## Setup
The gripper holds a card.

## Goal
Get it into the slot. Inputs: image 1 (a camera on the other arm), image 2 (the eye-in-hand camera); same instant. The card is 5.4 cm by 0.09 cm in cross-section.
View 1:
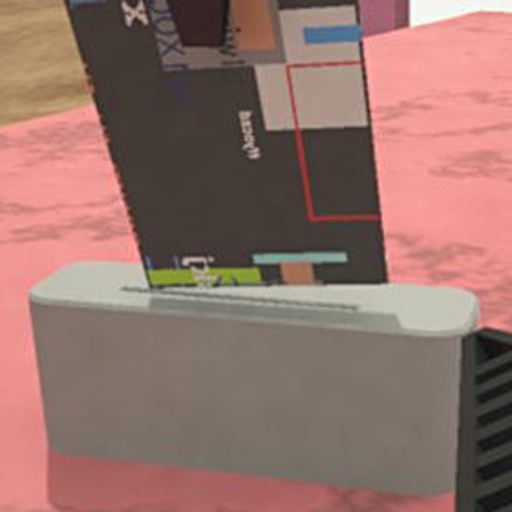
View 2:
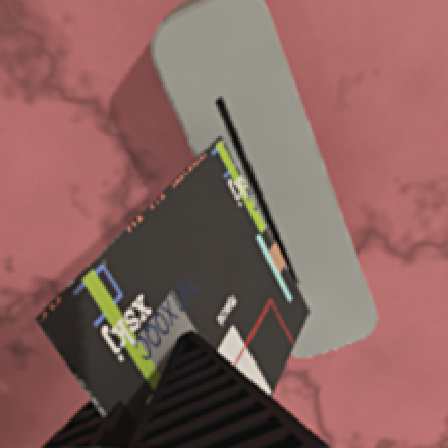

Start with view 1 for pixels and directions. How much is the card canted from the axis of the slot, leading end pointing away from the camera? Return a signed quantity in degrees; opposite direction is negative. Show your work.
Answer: If it were straight, the card would be seen about 71° from end-on
It's seen about 54° from end-on
Its tail end leans 71 - 54 = 17° toward the camera, so its leading end points away from the camera
Answer: 17

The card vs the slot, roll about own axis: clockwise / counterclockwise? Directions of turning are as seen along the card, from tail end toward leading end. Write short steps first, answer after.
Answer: Across its leading end, its midline runs from (155, 287) to (382, 284)
Matched to the slot, that would run from (158, 281) to (381, 290)
So it's rolled about 5° counterclockwise
Answer: Counterclockwise

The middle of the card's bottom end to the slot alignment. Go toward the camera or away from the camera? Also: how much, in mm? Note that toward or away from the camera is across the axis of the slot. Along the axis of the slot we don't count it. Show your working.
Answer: View 1: leading end at (267, 286), slot at (237, 297)
View 2: leading end at (267, 228), slot at (259, 198)
Let g be the gap along the axis, d the offset away from view 1's camera, and s the offset to the right in view 1
s ≈ 6.7 mm
In view 1 it looks 2.3 mm out along the axis: 0.94 g + 0.33 d = 2.3
In view 2 it looks 1.2 mm across the axis (right is positive): 0.82 d + 0.57 s = 1.2
Solving: g = 3.6 mm, d = -3.2 mm
Answer: Away, 3.2 mm
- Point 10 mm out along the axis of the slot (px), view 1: (235, 254)
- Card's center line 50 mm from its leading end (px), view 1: (223, 74)
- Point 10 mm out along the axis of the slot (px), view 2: (260, 211)
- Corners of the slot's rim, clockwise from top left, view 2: (214, 102), (222, 99), (298, 282), (291, 285)
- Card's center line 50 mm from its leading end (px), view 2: (199, 331)
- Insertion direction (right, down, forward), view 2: [0.04, -0.51, 0.86]
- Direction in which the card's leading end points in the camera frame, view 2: [0.35, -0.56, 0.75]
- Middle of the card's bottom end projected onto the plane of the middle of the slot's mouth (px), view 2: (266, 223)
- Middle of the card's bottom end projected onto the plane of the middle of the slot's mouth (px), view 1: (267, 301)

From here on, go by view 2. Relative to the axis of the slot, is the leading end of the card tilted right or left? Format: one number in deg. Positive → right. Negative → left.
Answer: 19

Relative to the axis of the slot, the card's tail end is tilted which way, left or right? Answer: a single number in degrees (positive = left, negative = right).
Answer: 19

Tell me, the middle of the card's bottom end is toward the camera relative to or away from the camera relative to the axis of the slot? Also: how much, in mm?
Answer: Away, 7.3 mm

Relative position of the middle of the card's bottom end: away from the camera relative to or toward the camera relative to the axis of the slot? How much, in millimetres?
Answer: Away, 7.3 mm

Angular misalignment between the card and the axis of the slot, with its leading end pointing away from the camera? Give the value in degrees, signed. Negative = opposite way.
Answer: -3
